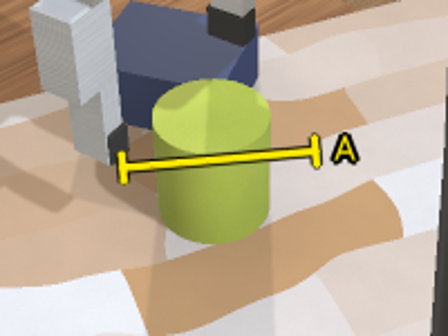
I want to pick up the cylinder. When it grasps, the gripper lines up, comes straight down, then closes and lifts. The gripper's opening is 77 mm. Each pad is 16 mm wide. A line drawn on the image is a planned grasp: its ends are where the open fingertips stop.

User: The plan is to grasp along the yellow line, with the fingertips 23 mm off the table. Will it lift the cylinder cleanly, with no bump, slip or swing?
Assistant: Yes.
